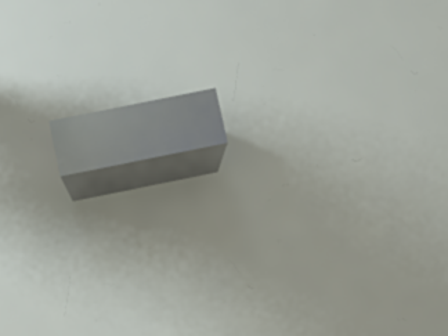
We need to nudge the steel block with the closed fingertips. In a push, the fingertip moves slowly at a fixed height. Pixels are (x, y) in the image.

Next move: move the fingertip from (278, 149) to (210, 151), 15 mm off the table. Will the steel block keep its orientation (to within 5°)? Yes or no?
Yes
